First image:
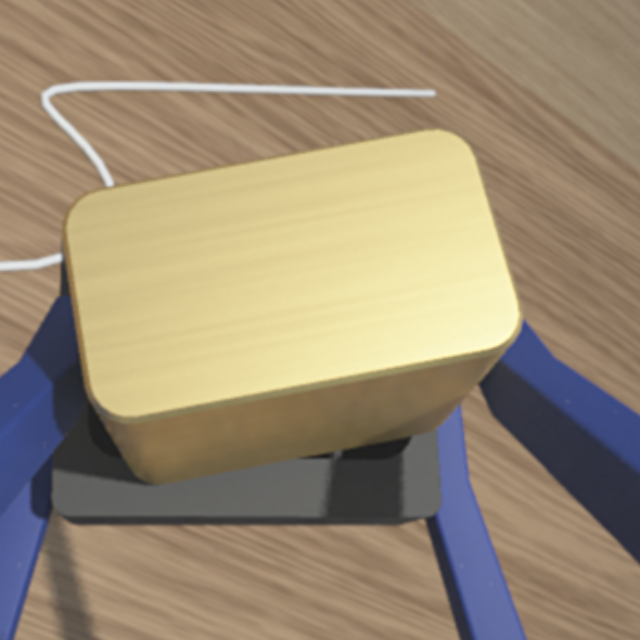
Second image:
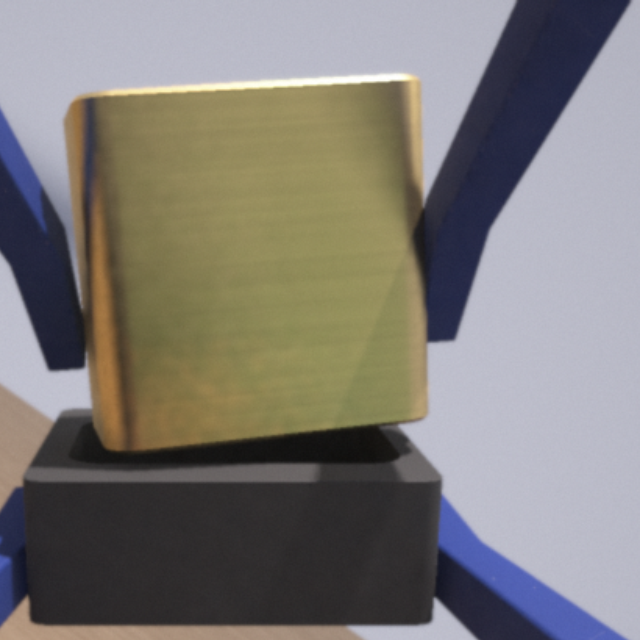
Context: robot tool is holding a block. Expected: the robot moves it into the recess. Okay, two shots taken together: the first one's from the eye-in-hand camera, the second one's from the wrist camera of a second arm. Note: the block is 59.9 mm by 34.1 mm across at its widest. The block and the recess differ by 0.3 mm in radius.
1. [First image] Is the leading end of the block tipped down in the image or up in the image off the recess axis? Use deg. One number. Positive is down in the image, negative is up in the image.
2.7
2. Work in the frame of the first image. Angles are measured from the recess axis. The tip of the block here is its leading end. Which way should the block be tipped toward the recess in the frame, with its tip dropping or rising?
rising
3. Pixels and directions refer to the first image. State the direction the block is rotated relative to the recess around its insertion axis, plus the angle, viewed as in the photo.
counterclockwise, 10.6°
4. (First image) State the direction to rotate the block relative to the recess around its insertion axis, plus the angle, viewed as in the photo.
clockwise, 10.6°
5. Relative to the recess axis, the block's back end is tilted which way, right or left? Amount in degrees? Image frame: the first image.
Left, 4.4 deg
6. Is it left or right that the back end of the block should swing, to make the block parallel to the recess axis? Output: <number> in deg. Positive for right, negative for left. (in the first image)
4.4
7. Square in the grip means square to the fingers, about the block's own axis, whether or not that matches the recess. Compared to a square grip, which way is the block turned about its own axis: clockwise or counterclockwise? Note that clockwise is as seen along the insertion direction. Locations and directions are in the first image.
Counterclockwise
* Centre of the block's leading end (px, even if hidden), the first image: (276, 368)
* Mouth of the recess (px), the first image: (251, 365)
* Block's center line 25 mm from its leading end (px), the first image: (280, 332)
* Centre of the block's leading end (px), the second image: (255, 422)
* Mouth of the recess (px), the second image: (231, 439)
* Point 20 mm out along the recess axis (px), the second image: (233, 336)
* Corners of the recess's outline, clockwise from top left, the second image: (84, 419), (372, 419), (407, 463), (63, 463)
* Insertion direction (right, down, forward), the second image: [0.00, 0.96, 0.27]
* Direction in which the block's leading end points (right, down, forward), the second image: [0.08, 0.97, 0.22]
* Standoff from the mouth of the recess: 4 mm
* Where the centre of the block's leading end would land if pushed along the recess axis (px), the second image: (254, 441)
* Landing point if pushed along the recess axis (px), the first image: (274, 371)
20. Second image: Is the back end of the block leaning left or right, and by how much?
Left, 4.5°
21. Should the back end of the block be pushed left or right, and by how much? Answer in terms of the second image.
Right, 4.5°
